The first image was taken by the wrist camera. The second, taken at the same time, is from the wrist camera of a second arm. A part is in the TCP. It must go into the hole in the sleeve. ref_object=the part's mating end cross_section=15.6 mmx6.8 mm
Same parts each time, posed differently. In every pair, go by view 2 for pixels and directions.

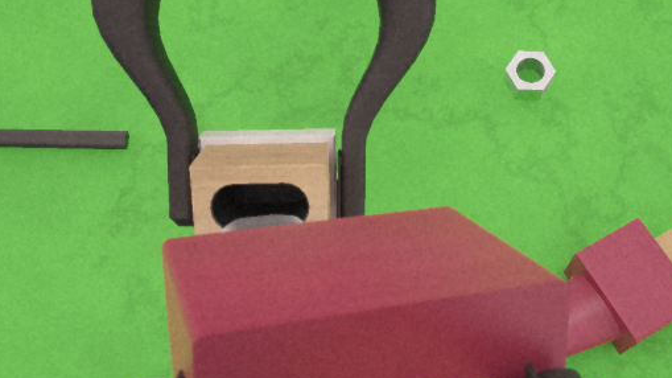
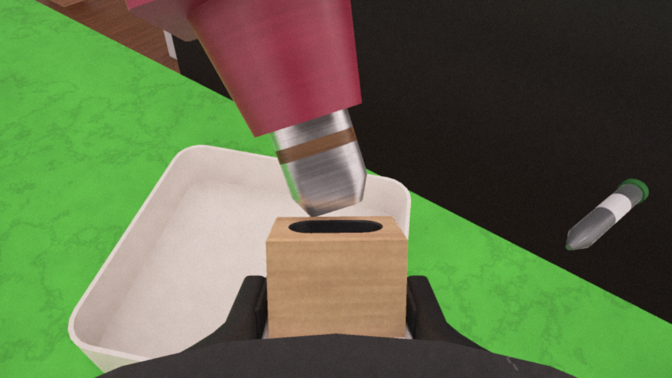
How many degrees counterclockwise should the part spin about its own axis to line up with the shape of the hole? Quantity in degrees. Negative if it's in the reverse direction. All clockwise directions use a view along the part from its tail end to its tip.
0
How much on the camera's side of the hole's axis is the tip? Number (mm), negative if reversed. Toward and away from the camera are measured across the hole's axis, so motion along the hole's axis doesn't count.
-3.2
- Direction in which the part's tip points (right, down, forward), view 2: [0.30, 0.94, 0.18]

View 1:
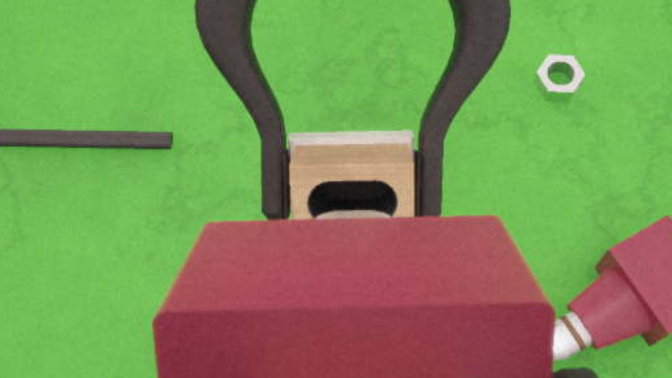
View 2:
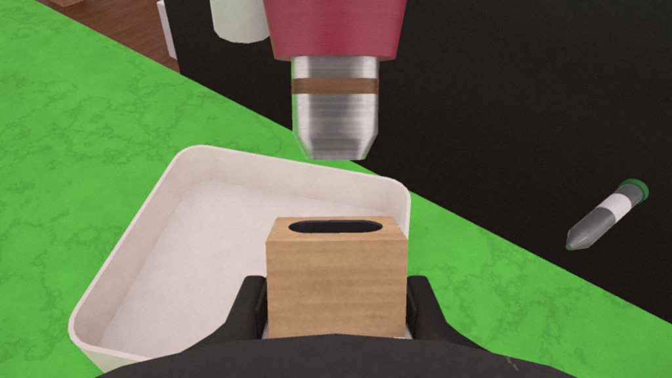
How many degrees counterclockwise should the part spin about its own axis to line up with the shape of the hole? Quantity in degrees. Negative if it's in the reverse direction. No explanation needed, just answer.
0
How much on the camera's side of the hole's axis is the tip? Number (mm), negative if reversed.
0.0
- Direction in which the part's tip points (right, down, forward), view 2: [0.00, 0.98, 0.18]

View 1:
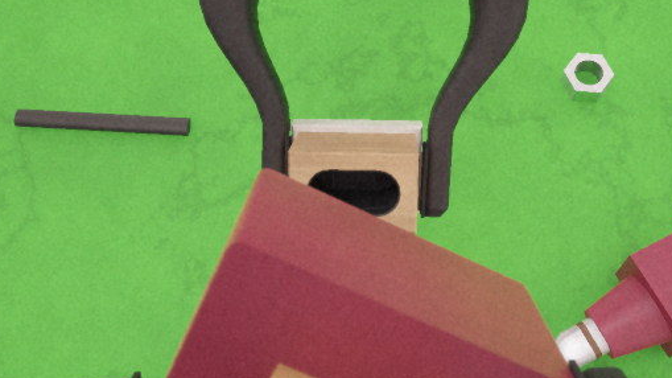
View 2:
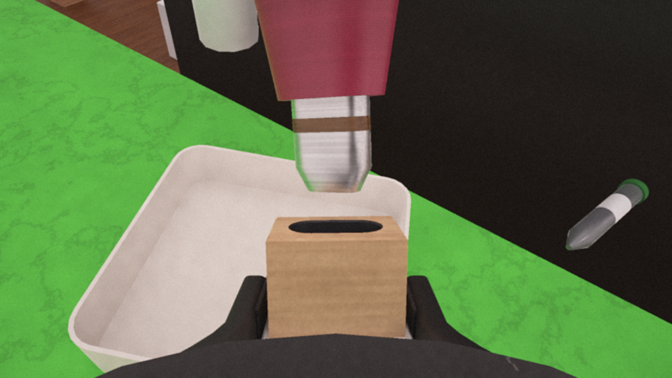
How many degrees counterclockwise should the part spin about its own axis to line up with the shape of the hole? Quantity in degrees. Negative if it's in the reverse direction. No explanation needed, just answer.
25
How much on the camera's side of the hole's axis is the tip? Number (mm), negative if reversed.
-3.9
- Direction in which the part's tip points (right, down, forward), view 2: [0.05, 0.98, 0.19]
